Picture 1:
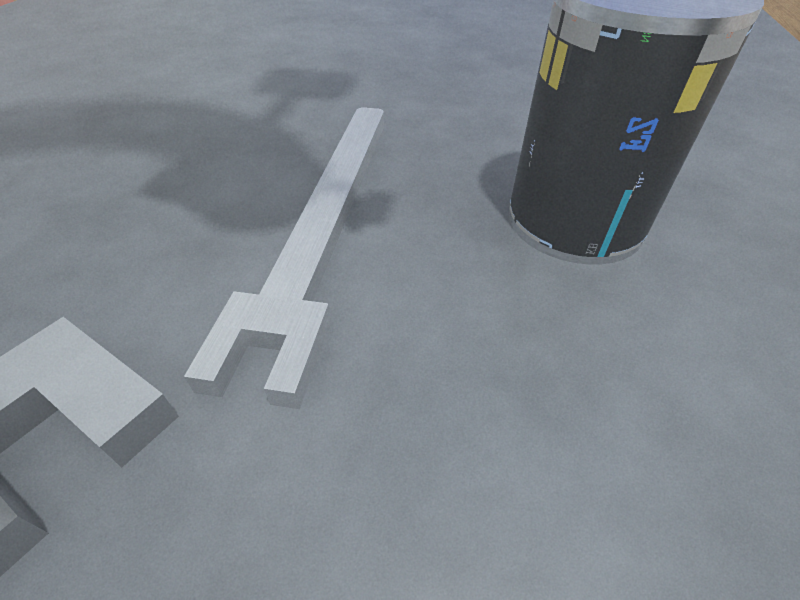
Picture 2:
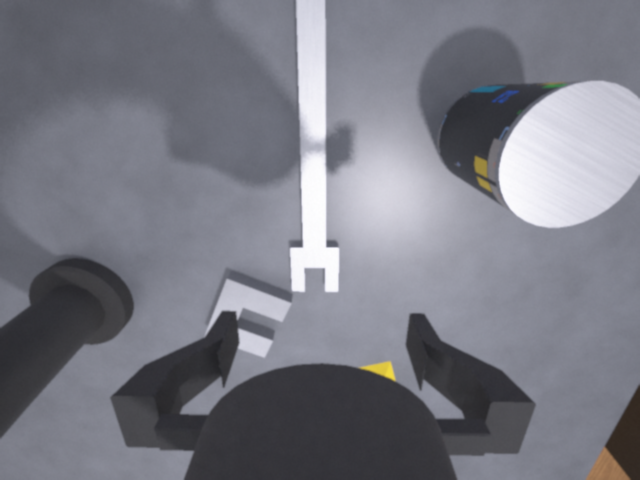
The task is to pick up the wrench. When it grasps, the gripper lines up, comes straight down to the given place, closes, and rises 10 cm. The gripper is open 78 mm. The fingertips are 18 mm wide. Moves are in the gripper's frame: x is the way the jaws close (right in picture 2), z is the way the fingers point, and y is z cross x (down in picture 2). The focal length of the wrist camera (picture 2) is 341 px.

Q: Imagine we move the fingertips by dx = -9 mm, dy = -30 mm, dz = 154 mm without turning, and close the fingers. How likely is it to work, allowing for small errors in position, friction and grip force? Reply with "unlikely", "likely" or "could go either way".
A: likely
